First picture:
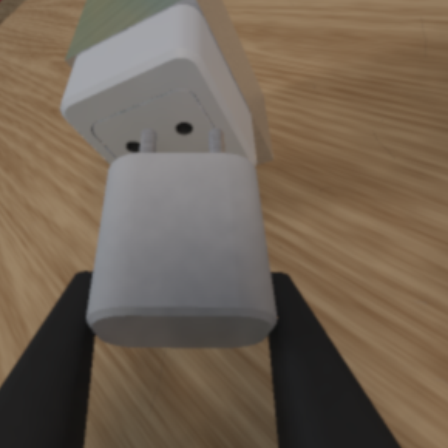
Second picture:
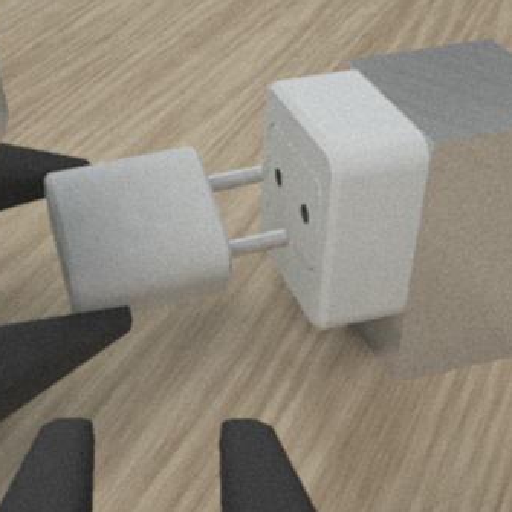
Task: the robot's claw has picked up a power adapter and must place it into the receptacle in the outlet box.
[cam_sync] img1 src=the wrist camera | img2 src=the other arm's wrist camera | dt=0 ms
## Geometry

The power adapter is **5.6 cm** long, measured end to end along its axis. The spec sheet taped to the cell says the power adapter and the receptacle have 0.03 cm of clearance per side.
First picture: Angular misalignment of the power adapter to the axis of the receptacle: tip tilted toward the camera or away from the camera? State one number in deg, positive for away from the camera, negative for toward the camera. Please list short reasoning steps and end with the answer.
Tip at (182,132)
50 mm back along its center line: (181,304)
If it were straight, that would be at (176,302)
The difference has a component of 2.3 px away from the camera
At about 1.84 px/mm, that's 2.3 / 1.84 = 1.2 mm
Its tail end leans asin(1.2 / 50) = 1° that way, so its tip points toward the camera
Answer: -1
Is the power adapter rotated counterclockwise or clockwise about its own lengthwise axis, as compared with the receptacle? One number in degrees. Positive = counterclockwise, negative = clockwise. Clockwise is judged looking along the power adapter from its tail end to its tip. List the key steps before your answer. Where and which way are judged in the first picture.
Across its tip, its midline runs from (141,132) to (223,132)
Matched to the receptacle, that would run from (147,145) to (220,118)
So it's rolled about 28° clockwise
Answer: -28
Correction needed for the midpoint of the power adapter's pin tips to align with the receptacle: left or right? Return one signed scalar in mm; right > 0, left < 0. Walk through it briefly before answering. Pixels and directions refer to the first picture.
Tip at (182,132), receptacle at (158,138)
Gap along the axis ≈ 10.0 mm
Pushed straight in, it lands at (183,109)
Its miss has a component of 23.0 px right
Scale that way ≈ 3.19 px/mm
Offset = 23.0 / 3.19 = 7.2 mm
Answer: -7.2
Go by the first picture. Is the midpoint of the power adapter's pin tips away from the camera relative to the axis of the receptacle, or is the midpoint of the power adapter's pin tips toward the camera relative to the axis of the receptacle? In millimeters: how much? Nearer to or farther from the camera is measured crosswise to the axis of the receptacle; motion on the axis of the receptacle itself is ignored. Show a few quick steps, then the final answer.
The first picture: tip at (182,132), receptacle at (158,138)
The second picture: tip at (274,204), receptacle at (291,195)
Let g be the gap along the axis, d the offset away from the first picture's camera, and s the offset to the right in the first picture
s ≈ 7.2 mm
In the first picture it looks -2.3 mm out along the axis: 0.7 g + 0.71 d - 0.03 s = -2.3
In the second picture it looks 4.5 mm out along the axis: 0.94 g + 0.31 d - 0.13 s = 4.5
Solving: g = 10.0 mm, d = -12.8 mm
Answer: 12.8 mm toward
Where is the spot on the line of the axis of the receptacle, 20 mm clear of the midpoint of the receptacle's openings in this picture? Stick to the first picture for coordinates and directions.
(154,186)
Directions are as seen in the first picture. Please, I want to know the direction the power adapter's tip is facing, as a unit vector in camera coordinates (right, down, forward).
[0.01, -0.81, 0.59]
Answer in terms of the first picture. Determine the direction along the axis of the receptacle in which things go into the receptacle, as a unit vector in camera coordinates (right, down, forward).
[0.03, -0.79, 0.61]
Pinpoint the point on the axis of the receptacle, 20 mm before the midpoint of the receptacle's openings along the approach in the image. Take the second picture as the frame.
(221,207)
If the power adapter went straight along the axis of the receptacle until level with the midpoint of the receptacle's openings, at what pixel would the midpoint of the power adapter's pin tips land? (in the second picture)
(311,198)
